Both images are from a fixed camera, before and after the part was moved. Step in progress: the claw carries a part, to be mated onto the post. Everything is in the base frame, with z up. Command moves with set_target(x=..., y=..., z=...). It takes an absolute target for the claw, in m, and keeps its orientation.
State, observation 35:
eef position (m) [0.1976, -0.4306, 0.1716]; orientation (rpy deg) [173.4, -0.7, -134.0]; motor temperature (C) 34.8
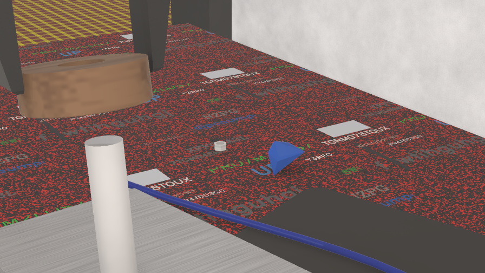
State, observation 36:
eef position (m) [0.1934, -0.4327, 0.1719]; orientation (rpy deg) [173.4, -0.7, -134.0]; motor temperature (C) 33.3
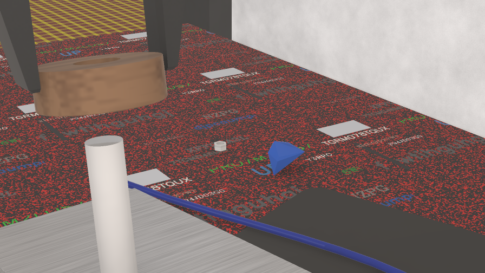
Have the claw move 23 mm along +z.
set_target(x=0.1934, y=-0.4327, z=0.1949)
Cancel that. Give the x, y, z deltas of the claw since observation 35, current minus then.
[-0.0042, -0.0021, 0.0003]
